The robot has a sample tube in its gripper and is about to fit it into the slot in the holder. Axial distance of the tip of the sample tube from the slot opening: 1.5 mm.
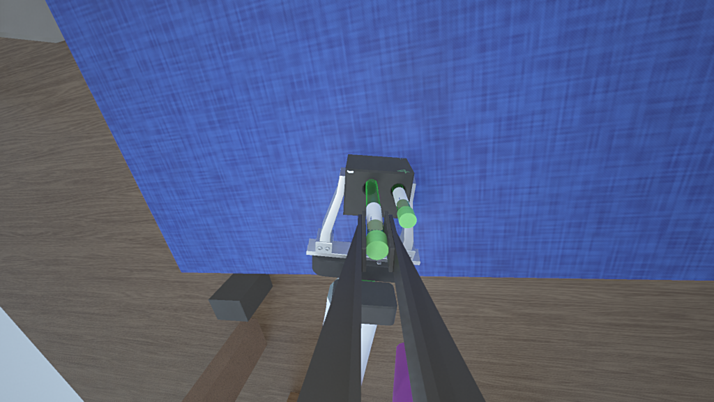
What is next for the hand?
Shift the sample tube 1.3 mm left and 4.5 mm away from the camera. Then push it straight in.
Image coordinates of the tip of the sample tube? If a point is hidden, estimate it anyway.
(371, 184)
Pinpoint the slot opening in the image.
(370, 188)
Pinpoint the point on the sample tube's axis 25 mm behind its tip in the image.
(372, 197)
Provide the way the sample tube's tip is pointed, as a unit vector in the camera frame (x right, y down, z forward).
[0.02, -0.43, 0.90]
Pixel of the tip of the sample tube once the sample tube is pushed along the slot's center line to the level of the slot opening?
(371, 183)
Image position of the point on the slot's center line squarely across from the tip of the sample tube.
(370, 189)
